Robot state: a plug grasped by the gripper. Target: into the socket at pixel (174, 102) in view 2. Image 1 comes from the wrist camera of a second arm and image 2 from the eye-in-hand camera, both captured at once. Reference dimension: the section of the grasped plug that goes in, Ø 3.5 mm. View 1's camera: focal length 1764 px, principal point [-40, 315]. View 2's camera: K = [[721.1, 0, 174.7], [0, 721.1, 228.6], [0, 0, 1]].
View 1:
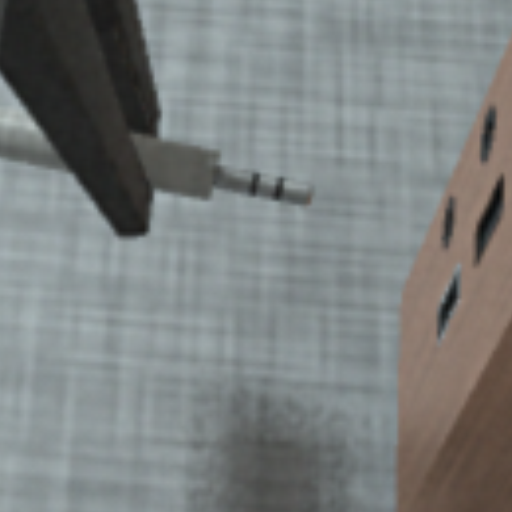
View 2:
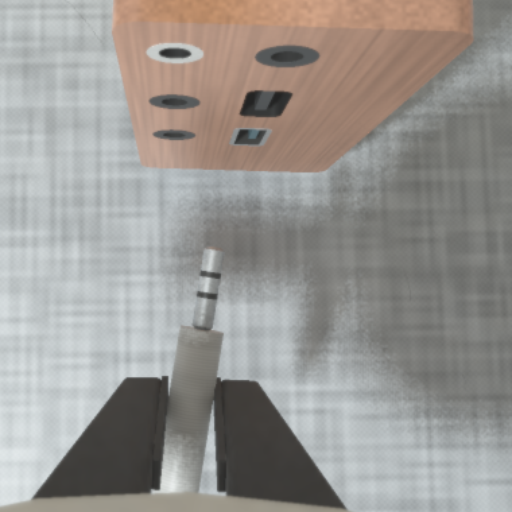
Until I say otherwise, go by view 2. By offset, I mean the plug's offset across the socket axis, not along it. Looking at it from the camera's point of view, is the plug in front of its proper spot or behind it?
behind
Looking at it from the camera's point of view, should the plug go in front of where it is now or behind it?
front
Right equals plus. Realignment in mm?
-7.3 mm
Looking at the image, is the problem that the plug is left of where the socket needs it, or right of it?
It's right of it.
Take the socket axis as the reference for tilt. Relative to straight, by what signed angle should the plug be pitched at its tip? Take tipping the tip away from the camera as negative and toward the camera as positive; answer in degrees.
-2°
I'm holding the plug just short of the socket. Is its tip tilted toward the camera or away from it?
Toward the camera.
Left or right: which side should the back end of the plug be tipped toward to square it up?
Right
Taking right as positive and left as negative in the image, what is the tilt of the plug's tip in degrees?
8°
